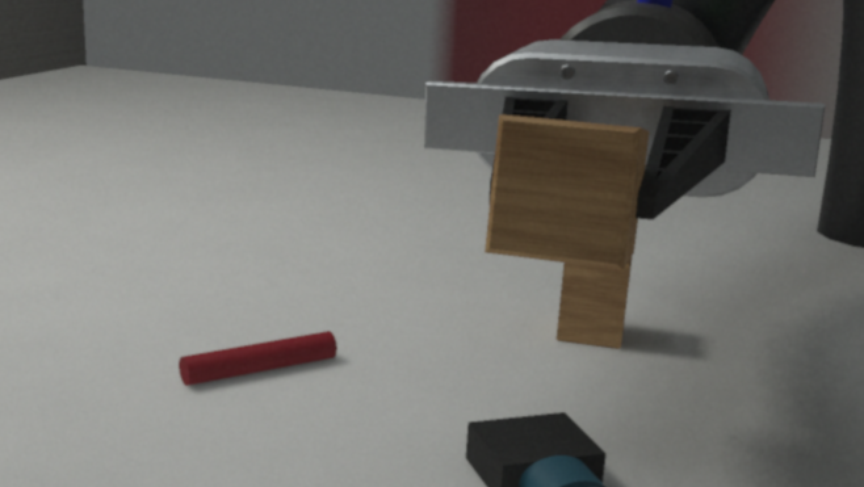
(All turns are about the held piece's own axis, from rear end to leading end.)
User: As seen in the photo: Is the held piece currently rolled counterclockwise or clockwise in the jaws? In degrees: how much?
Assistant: 2 deg clockwise
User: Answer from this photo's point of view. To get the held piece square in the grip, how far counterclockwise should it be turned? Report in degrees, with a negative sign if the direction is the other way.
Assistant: 2
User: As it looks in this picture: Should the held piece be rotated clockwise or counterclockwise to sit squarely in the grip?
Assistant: counterclockwise
